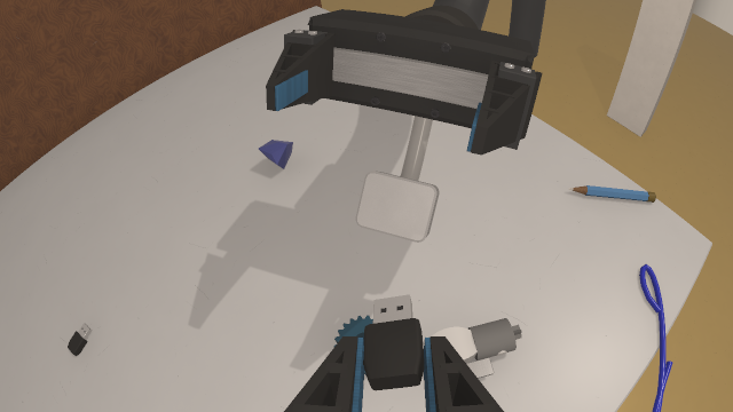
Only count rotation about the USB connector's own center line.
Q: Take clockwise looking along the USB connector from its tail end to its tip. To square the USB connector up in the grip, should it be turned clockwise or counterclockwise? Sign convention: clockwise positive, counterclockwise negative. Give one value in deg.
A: 11
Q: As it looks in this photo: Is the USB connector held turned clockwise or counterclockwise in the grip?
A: Counterclockwise
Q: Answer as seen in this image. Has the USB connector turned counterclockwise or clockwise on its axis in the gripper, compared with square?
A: Counterclockwise
